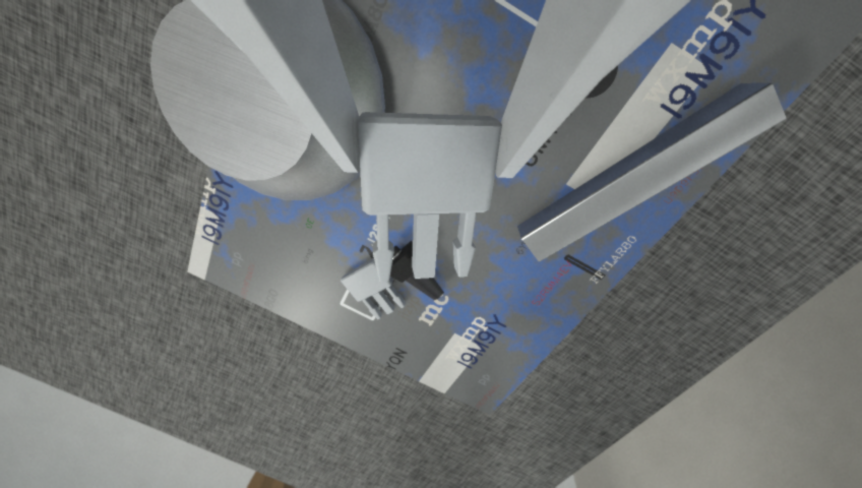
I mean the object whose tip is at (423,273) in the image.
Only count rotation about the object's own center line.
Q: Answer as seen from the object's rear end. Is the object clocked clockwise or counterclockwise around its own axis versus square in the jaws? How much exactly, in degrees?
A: Counterclockwise, 10.7°

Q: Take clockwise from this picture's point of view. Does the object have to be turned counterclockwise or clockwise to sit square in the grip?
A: Clockwise

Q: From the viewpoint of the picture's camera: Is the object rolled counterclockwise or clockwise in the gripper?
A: Counterclockwise

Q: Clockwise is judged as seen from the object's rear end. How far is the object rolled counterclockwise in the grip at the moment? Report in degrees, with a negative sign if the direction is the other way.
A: 10.7
